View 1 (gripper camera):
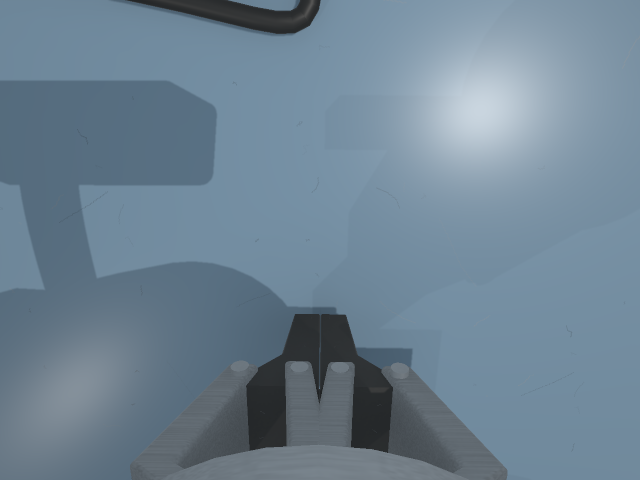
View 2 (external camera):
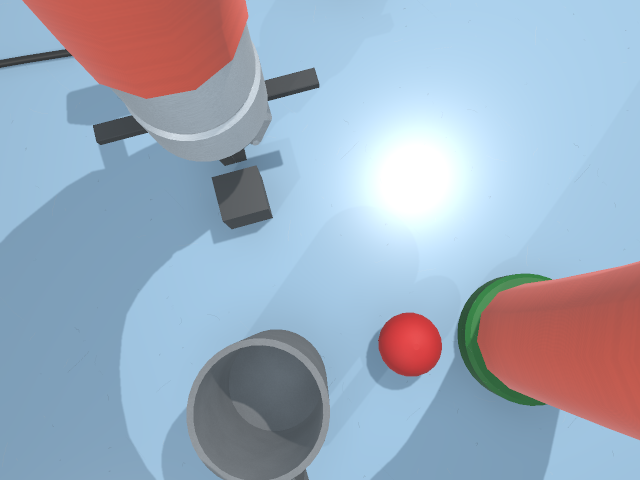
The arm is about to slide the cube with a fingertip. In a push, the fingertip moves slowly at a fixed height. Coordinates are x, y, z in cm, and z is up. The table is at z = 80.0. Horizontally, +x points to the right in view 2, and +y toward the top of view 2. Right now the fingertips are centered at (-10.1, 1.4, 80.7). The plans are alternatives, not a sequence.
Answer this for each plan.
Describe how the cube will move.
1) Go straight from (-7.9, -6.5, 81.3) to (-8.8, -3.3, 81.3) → It slides along with almost no turn.
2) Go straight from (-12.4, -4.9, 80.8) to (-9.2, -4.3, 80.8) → It slides, and turns counterclockwise by about 35° (seen from above).
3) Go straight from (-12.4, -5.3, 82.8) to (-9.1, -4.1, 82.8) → It slides, and turns counterclockwise by about 25° (seen from above).
